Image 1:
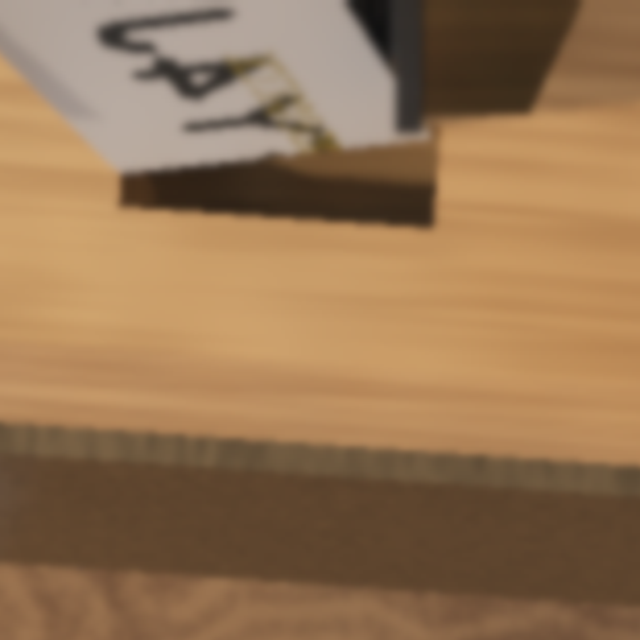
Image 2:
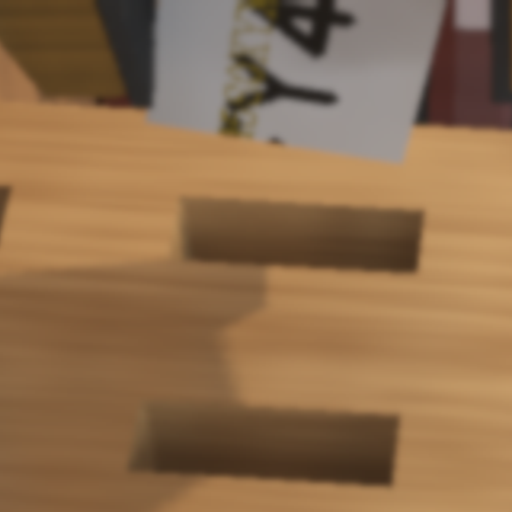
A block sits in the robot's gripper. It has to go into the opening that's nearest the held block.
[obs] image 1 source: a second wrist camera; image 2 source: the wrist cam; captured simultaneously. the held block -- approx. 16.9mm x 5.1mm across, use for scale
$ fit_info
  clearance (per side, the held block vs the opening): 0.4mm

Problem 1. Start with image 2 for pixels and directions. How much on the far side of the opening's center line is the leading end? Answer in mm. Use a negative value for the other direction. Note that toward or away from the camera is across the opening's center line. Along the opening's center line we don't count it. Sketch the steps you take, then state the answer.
Image 2: leading end at (275, 122), opening at (297, 234)
Image 1: leading end at (277, 113), opening at (279, 166)
Let g be the gap along the axis, d the offset away from image 2's camera, and s the offset to the right in image 2
s ≈ -0.4 mm
In image 2 it looks 7.3 mm out along the axis: 0.67 g + 0.74 d = 7.3
In image 1 it looks 2.6 mm out along the axis: 0.35 g - 0.94 d + 0.02 s = 2.6
Solving: g = 9.9 mm, d = 0.9 mm
Final answer: 0.9
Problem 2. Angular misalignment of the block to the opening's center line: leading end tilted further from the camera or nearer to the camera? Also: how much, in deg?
further, 3°
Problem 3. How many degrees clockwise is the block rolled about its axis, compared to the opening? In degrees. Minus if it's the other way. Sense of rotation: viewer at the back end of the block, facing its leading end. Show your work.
Across its leading end, its midline runs from (159, 103) to (389, 141)
Matched to the opening, that would run from (160, 96) to (388, 149)
So it's rolled about 5° anticlockwise
Final answer: -5
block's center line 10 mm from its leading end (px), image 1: (214, 34)
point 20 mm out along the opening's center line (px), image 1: (252, 15)
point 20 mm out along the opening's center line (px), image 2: (265, 11)
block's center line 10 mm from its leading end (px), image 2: (297, 8)
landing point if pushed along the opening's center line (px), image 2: (290, 225)
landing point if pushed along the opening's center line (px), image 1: (289, 181)
